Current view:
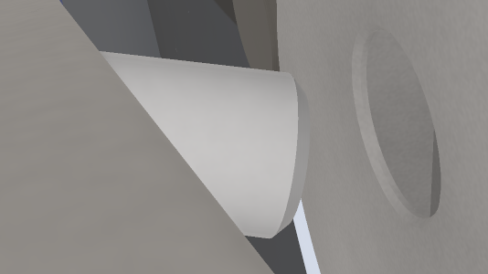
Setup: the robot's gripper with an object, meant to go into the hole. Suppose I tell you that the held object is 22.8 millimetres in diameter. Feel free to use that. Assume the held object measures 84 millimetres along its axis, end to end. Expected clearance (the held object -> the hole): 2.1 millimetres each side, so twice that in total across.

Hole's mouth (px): (391, 125)
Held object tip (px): (291, 157)
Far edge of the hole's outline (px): (362, 131)
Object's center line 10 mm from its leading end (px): (218, 148)
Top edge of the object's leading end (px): (298, 89)
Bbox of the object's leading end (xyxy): [276, 89, 309, 225]
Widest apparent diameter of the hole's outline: 194 px
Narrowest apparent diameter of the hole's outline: 66 px
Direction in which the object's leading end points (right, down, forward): [0.99, 0.12, -0.08]
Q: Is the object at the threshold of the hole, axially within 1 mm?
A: No
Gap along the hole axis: 15 mm
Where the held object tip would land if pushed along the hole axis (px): (403, 132)
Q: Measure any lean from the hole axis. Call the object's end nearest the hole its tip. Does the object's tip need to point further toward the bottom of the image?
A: No
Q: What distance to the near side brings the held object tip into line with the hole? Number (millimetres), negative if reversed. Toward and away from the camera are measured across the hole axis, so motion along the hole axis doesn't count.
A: -4
